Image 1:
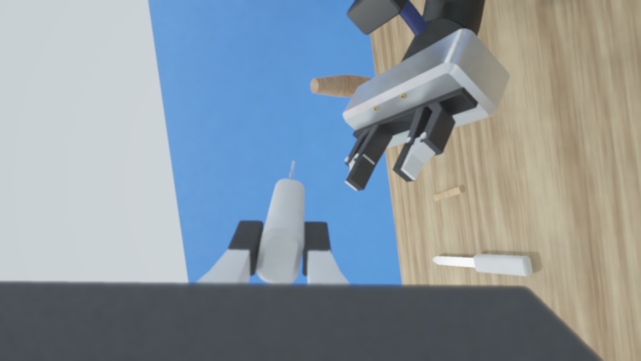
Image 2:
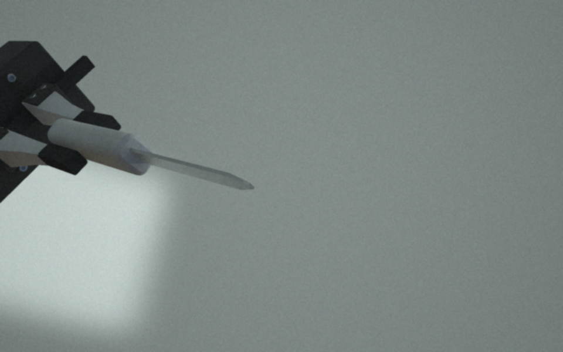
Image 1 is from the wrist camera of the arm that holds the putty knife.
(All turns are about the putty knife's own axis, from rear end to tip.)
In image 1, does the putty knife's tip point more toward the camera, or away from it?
Away

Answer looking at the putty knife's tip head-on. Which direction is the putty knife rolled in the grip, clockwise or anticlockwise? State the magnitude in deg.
Anticlockwise, 10 deg

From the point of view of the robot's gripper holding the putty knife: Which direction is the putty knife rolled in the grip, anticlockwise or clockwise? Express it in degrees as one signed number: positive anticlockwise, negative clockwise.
-10
